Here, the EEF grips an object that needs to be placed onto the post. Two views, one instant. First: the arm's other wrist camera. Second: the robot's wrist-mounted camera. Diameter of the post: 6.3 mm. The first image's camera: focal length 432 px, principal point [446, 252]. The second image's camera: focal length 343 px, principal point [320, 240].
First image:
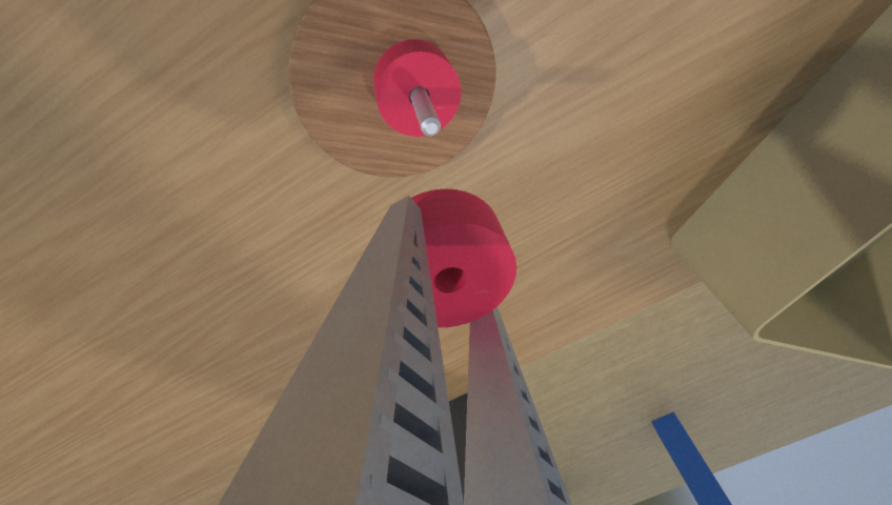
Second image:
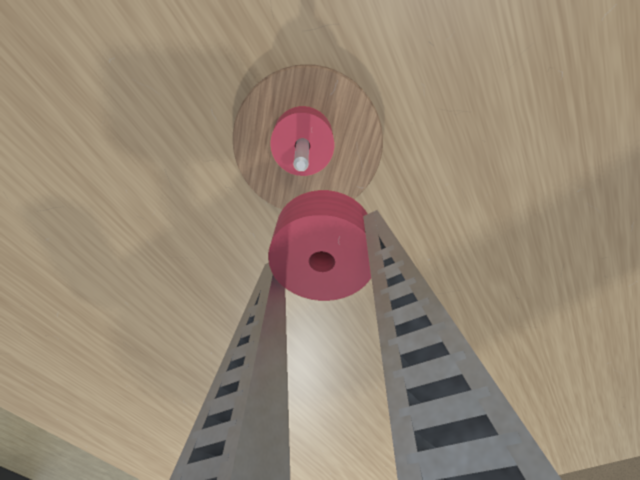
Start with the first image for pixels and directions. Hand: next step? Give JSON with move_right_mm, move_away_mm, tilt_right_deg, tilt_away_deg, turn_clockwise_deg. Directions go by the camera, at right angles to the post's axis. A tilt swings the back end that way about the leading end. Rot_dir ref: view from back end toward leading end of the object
{"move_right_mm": 7.8, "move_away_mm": -6.9, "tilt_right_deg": 1, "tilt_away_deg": 4, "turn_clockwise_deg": 0}
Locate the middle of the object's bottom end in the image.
[440, 242]
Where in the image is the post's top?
[431, 128]
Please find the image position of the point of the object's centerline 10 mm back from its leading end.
[446, 267]
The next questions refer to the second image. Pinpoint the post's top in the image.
[300, 165]
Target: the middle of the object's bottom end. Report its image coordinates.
[324, 233]
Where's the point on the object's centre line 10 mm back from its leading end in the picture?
[322, 251]
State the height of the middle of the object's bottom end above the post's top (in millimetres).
45.3
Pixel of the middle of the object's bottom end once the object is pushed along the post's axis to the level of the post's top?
[321, 177]
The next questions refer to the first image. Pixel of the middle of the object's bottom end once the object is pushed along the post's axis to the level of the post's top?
[414, 154]
